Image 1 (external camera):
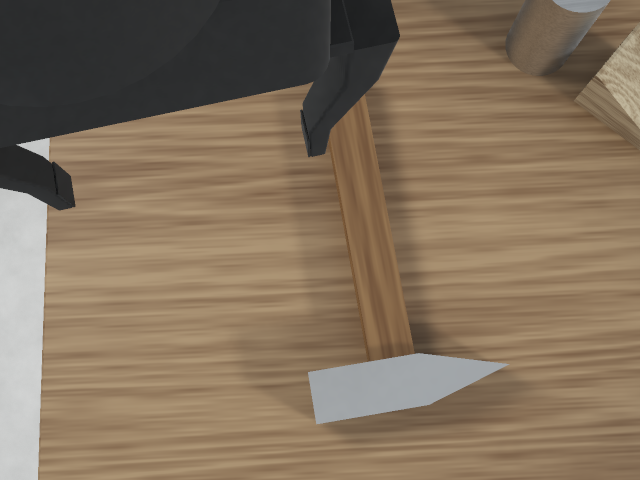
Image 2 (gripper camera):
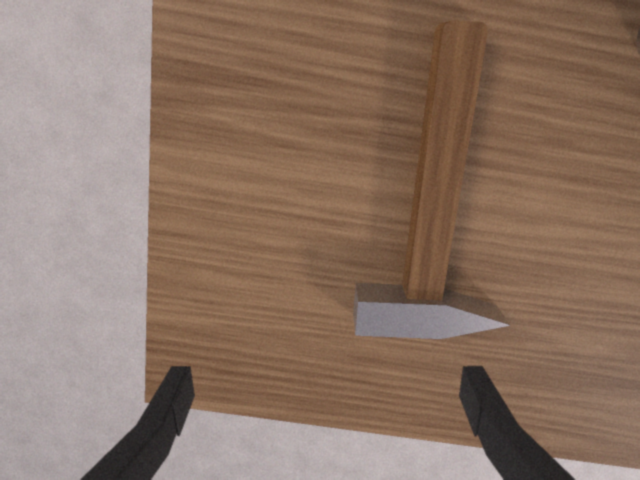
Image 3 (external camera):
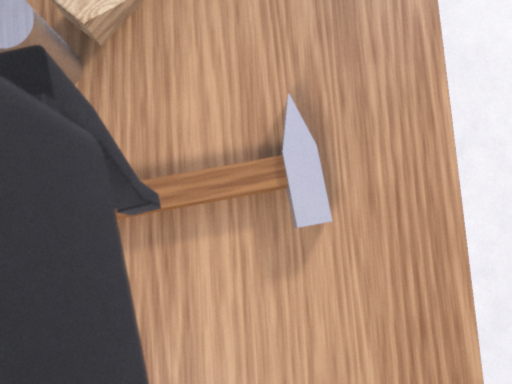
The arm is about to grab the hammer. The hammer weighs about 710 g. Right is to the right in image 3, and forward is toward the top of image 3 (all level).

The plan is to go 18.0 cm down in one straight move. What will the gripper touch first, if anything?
Nothing
